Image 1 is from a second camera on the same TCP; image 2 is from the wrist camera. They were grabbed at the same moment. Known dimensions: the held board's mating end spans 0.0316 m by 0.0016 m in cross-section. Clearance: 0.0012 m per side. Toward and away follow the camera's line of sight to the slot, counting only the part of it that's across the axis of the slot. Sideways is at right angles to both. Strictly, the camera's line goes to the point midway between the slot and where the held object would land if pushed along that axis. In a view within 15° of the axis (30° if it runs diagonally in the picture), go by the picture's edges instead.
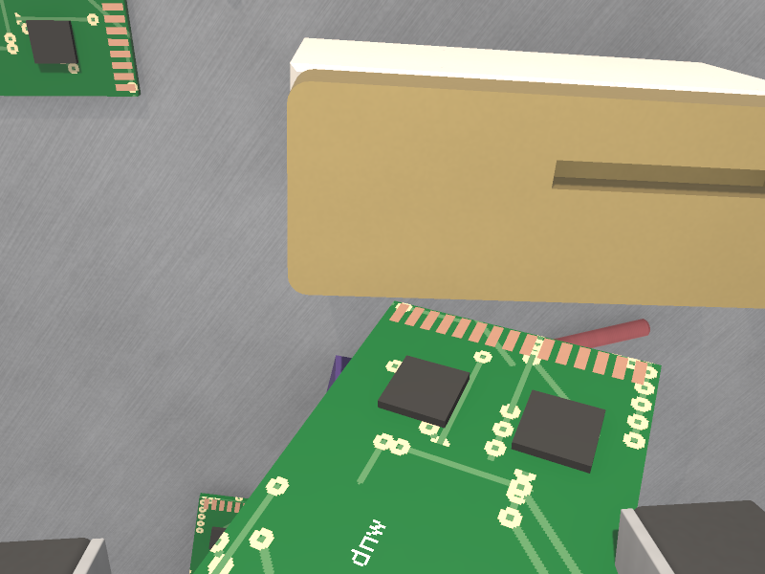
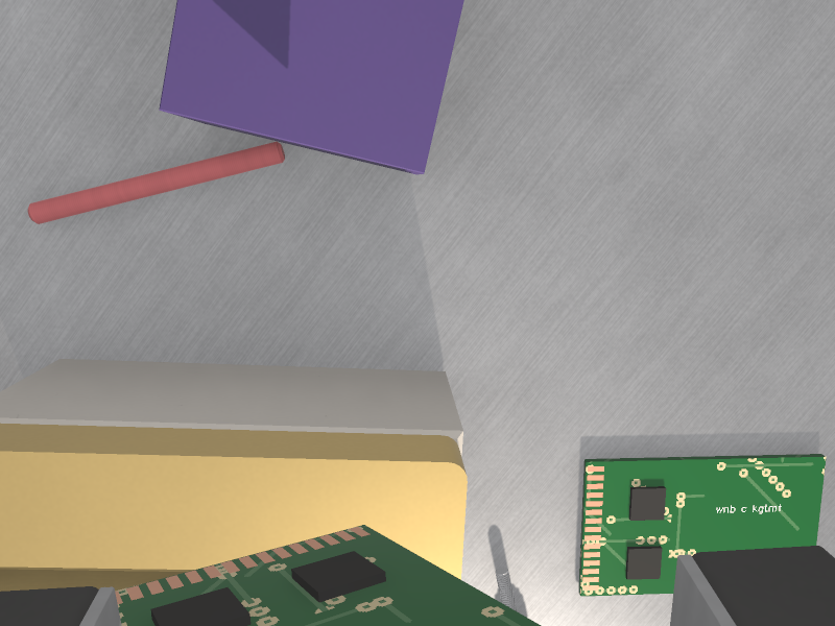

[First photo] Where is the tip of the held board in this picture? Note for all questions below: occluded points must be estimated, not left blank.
[517, 334]

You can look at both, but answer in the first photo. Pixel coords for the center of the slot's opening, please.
[675, 180]

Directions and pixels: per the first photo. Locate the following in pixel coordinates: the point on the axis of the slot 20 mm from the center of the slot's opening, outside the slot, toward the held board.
[759, 234]

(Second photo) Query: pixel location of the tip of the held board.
[241, 563]

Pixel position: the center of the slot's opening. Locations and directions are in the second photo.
[95, 581]

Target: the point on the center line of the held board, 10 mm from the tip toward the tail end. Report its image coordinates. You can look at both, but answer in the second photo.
[269, 592]

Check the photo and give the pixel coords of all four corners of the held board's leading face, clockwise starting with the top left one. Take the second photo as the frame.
[90, 596], [363, 524], [364, 536], [91, 612]

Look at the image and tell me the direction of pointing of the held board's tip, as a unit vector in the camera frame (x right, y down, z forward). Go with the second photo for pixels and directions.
[-0.51, 0.01, 0.86]

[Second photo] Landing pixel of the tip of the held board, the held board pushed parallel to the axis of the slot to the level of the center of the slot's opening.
[268, 492]

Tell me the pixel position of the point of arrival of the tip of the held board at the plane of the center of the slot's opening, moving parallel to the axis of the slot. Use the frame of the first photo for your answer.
[486, 267]

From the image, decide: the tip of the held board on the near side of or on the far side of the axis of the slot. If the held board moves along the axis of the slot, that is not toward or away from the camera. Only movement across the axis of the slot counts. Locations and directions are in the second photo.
Near side

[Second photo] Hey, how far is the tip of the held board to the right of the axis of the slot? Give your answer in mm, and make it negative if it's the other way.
15

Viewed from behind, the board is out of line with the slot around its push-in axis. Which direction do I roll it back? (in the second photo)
Clockwise

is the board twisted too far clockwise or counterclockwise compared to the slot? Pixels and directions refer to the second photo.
counterclockwise

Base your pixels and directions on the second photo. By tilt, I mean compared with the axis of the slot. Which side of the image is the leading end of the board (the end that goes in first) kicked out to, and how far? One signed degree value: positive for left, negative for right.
19°

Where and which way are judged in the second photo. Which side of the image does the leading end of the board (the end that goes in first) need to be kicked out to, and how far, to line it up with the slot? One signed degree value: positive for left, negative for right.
-19°

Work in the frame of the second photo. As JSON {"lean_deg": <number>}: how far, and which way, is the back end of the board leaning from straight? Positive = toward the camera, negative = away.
{"lean_deg": 24}
